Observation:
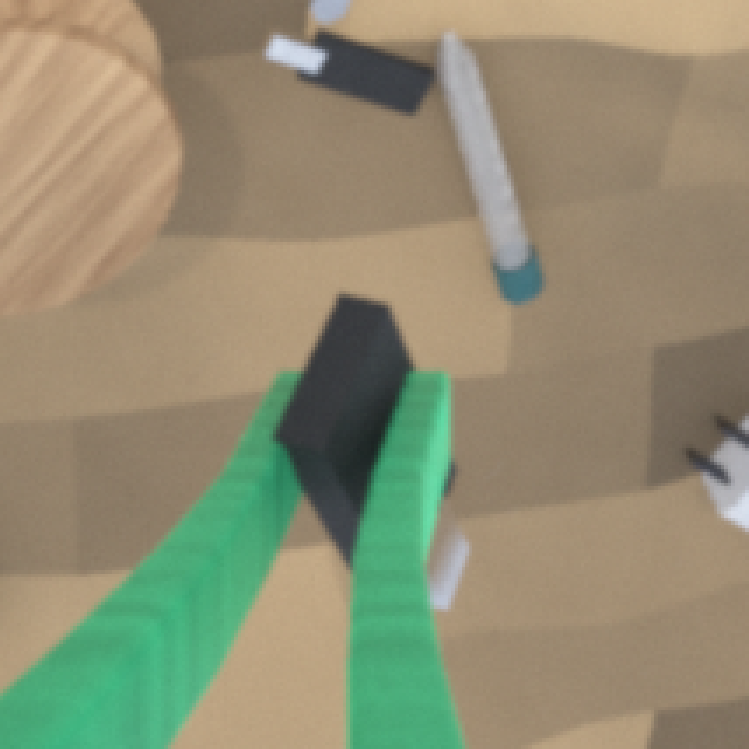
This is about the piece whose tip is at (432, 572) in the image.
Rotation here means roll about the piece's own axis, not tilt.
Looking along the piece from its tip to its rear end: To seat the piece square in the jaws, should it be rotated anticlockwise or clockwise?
clockwise

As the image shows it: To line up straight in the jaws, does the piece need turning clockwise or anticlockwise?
anticlockwise
